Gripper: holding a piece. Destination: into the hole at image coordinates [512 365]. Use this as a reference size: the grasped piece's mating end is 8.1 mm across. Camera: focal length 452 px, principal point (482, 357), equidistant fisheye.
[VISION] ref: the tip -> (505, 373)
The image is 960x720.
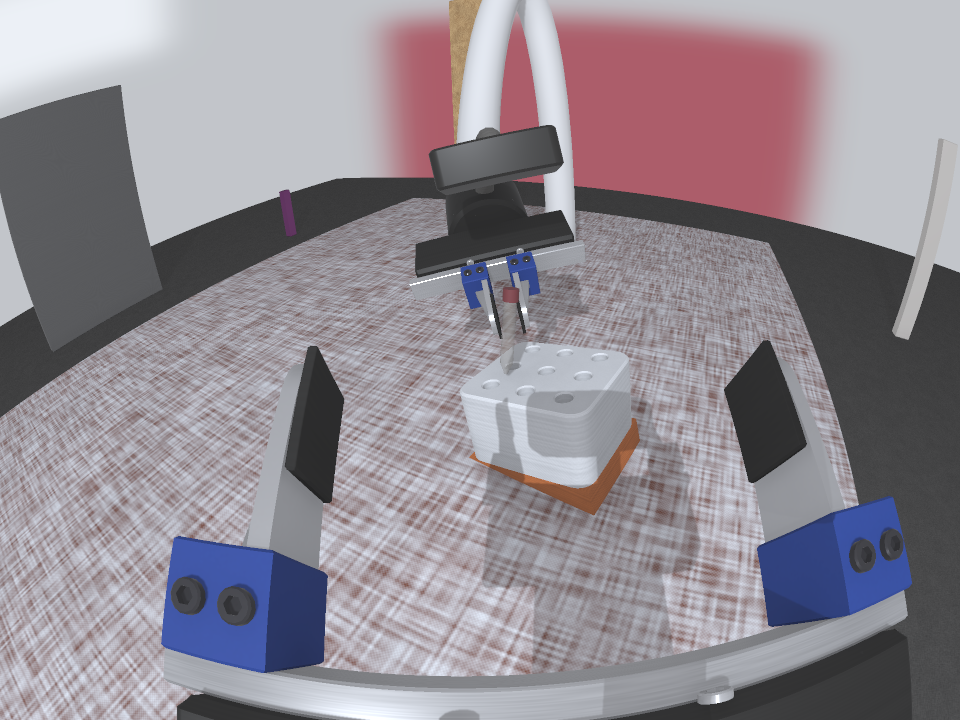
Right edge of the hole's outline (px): (520, 364)
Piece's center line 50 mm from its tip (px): (510, 294)
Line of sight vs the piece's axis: 68°
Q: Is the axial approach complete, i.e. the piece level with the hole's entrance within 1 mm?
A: No
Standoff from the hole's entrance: 5.1 mm
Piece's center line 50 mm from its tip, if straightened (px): (491, 297)
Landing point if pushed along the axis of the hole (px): (507, 380)
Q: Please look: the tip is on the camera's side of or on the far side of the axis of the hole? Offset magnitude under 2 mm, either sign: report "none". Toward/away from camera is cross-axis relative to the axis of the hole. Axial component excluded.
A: Camera's side
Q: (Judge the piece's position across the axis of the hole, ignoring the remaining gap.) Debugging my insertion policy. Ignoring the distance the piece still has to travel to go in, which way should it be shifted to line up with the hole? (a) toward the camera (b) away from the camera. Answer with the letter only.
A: b
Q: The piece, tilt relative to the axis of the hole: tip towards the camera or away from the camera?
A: Towards
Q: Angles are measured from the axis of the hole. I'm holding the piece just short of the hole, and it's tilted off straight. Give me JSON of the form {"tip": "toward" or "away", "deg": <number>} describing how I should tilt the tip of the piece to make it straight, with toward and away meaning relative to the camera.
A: {"tip": "away", "deg": 5}
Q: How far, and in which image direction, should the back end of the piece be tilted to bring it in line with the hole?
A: 13° to the left
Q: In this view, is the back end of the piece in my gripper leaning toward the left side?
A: No
